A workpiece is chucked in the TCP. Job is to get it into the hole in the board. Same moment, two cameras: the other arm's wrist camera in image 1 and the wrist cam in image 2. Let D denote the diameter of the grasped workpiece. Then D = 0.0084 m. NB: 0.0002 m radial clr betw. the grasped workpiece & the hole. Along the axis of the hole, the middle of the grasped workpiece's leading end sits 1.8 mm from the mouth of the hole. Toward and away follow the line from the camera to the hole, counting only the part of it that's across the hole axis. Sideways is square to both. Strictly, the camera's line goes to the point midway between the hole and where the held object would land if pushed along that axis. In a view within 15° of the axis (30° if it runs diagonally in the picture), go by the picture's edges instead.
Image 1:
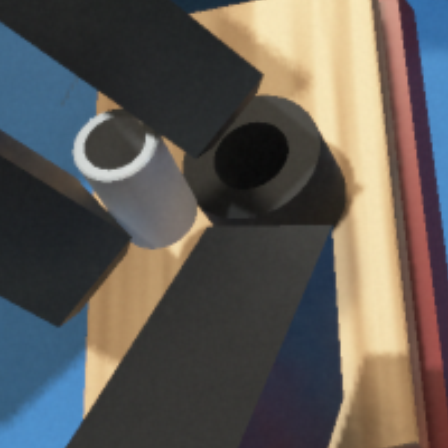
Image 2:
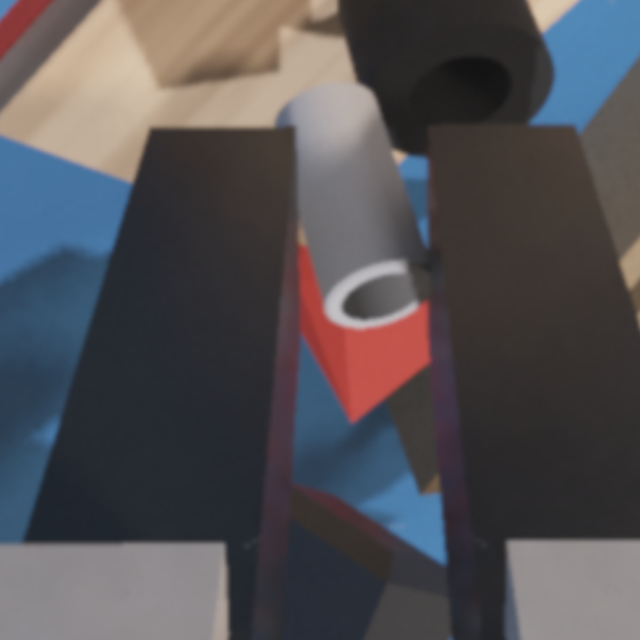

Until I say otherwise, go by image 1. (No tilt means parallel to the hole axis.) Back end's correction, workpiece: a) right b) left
b

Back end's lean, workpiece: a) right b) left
a

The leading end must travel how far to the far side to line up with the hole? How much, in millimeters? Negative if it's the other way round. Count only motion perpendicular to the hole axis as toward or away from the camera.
0.5

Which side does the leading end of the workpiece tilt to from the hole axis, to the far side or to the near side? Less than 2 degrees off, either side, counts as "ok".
far side

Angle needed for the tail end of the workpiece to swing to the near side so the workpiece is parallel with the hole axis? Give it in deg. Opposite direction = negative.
-4

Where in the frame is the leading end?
[159, 214]

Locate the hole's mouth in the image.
[251, 155]

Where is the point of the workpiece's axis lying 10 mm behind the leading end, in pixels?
[133, 173]

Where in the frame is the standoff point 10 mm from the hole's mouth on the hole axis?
[222, 111]

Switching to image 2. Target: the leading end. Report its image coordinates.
[325, 116]

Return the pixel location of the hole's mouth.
[460, 93]

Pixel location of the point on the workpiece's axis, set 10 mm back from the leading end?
[357, 220]

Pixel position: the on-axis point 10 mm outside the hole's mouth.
[493, 187]

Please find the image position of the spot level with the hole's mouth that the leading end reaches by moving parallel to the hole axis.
[321, 100]

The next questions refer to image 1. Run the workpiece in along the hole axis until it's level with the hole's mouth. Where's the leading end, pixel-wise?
[165, 221]
